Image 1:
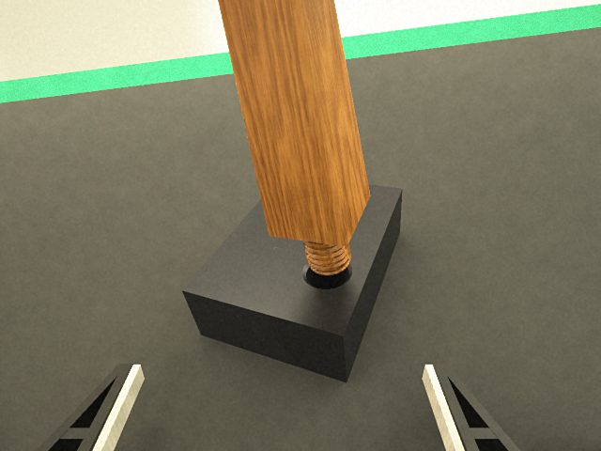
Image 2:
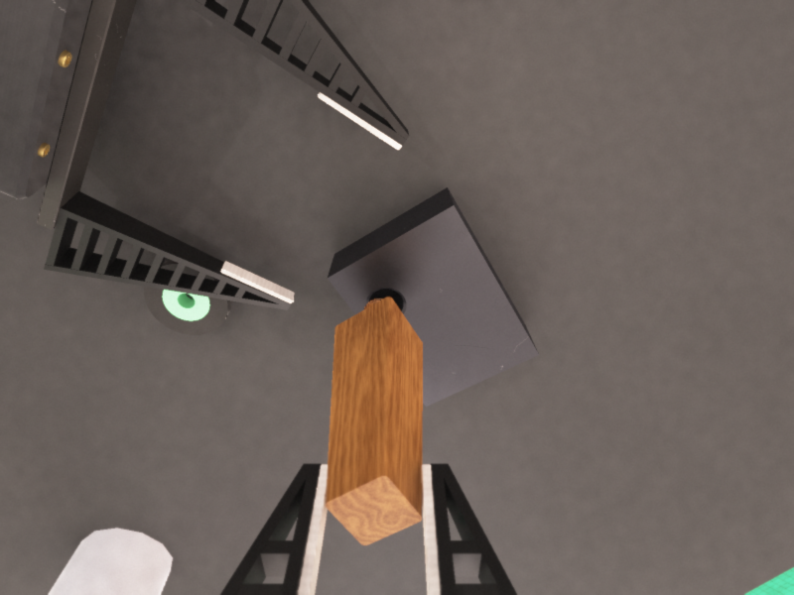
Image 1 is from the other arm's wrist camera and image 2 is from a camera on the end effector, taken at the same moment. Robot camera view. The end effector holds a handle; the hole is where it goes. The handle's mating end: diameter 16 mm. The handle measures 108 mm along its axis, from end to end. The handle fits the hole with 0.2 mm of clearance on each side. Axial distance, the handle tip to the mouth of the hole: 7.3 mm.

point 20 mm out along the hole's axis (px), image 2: [385, 328]
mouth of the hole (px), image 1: [327, 271]
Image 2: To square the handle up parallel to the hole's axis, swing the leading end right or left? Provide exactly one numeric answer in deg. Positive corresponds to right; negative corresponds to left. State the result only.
0.9
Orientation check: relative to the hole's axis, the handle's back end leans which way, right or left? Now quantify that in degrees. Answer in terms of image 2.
right, 0.9°
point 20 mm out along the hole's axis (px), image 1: [323, 229]
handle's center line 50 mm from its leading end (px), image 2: [378, 375]
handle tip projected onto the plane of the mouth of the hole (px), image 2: [380, 305]
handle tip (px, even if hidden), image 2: [380, 313]
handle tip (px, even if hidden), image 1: [329, 260]
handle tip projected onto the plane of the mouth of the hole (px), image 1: [331, 274]
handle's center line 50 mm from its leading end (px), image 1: [304, 136]
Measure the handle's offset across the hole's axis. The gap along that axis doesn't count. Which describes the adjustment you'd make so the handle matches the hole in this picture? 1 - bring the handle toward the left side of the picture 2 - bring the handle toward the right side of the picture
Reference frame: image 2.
2
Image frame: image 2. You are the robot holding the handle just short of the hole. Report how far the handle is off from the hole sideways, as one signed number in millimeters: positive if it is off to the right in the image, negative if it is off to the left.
-2.6 mm
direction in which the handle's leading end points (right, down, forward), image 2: [-0.02, -0.41, 0.91]
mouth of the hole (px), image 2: [386, 305]
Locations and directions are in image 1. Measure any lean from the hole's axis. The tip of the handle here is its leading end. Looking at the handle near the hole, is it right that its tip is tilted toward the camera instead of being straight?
No
